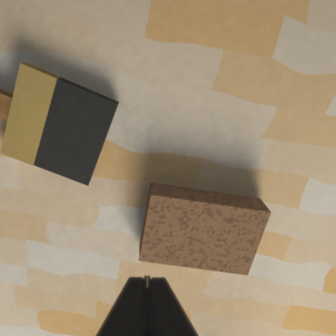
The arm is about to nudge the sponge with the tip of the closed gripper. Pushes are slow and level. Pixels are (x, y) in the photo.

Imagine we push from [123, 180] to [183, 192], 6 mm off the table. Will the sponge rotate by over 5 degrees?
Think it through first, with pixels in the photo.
In the photo, it goes mostly right.
The center of mass is at [199, 229]. Projected to the push's height, it's at [198, 225].
The push's line passes above the center of mass.
Pushing right, above the center of mass, turns it clockwise.
Answer: Yes.
